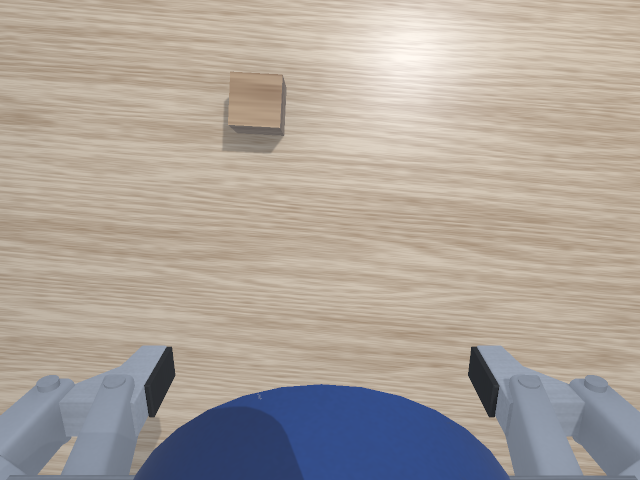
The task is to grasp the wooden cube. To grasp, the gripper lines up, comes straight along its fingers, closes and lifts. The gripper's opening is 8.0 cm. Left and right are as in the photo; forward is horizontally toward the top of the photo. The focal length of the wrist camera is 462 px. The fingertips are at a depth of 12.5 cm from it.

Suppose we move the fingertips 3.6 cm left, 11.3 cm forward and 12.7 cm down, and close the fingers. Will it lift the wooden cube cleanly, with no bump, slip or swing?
Yes

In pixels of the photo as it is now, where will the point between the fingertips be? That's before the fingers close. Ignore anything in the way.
(253, 71)

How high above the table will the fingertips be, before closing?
2.4 cm

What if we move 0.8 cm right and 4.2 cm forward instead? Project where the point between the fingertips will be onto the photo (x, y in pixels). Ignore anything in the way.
(351, 204)

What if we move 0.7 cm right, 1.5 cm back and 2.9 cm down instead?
(341, 376)

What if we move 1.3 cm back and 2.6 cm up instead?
(321, 460)

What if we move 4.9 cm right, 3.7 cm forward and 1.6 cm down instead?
(485, 223)

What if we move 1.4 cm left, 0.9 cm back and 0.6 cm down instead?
(272, 383)

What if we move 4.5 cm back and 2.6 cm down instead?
(322, 465)

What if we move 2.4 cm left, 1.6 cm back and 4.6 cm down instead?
(256, 362)

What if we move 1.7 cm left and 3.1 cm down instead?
(271, 330)
